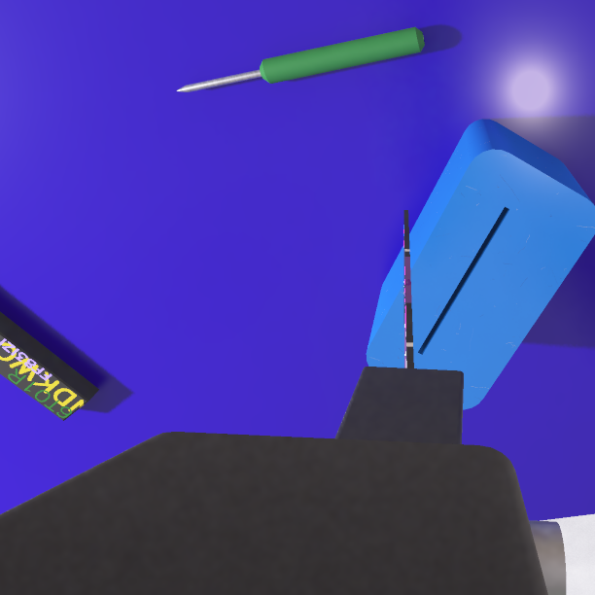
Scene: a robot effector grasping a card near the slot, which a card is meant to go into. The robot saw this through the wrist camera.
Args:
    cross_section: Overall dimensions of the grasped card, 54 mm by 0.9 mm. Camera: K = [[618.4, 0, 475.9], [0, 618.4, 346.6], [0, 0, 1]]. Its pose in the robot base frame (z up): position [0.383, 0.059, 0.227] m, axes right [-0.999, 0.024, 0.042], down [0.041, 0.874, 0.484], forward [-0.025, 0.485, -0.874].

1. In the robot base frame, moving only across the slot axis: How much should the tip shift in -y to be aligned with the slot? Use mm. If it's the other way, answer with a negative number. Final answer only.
-12.8

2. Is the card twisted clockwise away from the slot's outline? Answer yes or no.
No

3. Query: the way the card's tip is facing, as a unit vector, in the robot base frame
[0.06, -0.10, -0.99]

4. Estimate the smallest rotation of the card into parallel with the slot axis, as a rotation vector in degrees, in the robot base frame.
[6, 3, 0]

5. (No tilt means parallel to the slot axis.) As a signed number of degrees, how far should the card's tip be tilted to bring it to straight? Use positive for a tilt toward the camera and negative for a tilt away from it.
-5°

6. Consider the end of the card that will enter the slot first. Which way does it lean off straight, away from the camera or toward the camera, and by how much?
Toward the camera, 5°

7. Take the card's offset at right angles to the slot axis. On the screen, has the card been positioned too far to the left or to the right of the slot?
It has been positioned too far to the left.

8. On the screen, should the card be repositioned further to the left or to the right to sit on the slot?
It should be repositioned further to the right.

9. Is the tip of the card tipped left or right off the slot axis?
Left

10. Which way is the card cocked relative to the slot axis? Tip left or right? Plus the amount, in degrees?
Left, 4°

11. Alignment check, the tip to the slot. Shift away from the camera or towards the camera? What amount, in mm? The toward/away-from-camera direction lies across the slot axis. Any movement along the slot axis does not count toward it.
Away, 11.8 mm
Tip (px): (406, 324)
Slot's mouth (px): (461, 285)
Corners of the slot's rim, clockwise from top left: (503, 208), (508, 211), (423, 353), (418, 351)
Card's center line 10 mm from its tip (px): (406, 349)
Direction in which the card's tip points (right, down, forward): [-0.10, -0.56, 0.82]
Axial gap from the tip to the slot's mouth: 50.8 mm
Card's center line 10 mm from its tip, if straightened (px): (403, 346)
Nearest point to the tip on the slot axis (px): (465, 371)
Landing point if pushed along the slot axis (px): (416, 246)
